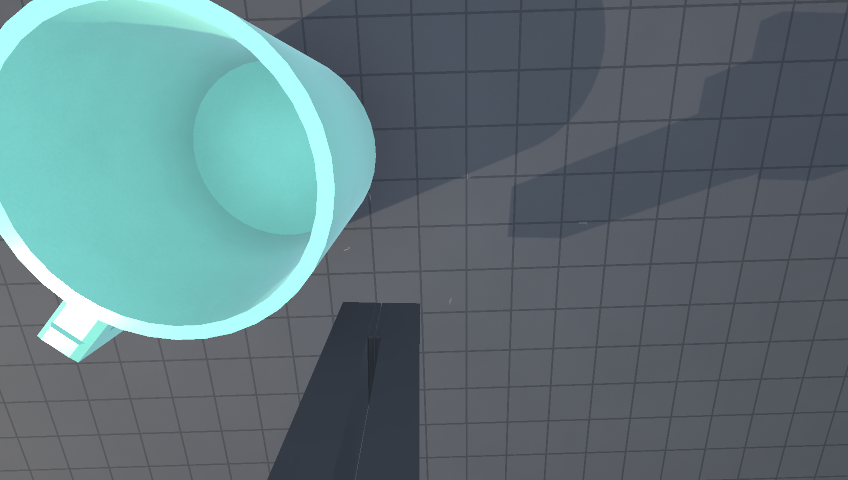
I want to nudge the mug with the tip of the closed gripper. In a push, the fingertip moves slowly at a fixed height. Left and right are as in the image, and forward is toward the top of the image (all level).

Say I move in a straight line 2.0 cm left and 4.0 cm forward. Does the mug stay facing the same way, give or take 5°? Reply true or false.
false

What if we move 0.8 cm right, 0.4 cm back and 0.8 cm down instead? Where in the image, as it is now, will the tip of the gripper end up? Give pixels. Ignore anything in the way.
[410, 332]

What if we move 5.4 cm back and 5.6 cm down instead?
[396, 378]

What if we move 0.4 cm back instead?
[382, 344]

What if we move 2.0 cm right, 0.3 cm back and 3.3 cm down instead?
[445, 294]

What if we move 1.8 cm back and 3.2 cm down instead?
[390, 333]

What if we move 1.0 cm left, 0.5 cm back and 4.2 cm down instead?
[365, 290]
